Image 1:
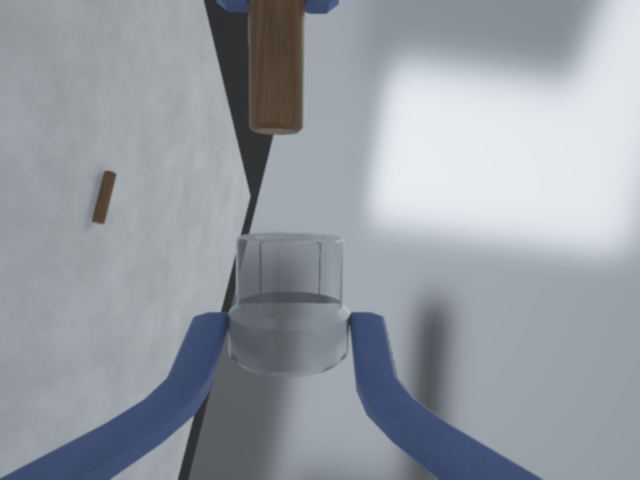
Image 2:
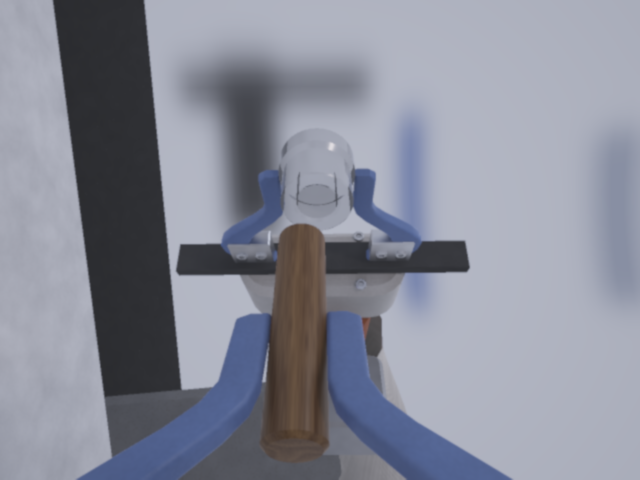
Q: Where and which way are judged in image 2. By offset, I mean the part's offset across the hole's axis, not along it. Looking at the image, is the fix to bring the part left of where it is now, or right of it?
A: The fix is to bring it right.
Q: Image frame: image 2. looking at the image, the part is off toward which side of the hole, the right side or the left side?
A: the left side
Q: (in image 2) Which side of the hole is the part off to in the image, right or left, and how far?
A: Left, 3.8 mm
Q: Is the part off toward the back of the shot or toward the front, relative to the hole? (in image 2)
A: Toward the front
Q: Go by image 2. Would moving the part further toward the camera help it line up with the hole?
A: No
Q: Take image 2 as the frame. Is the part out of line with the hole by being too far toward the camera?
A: Yes
